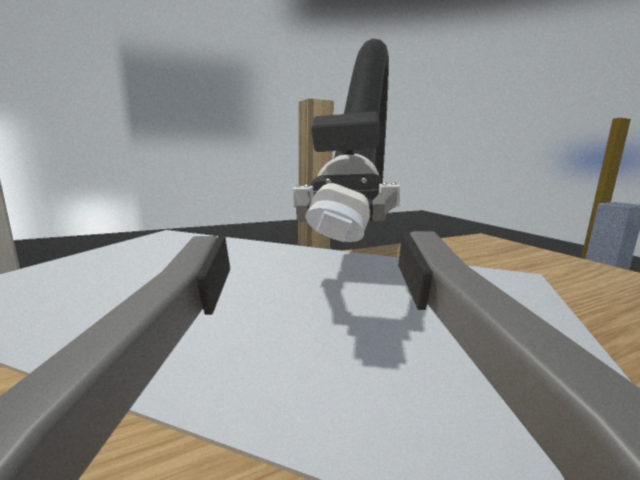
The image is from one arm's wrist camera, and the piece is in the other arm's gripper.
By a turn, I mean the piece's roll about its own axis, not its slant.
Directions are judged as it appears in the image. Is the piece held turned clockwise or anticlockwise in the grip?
clockwise

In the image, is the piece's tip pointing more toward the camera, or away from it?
toward

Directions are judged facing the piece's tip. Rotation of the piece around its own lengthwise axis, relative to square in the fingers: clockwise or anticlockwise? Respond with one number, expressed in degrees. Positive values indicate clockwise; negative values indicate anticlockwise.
22
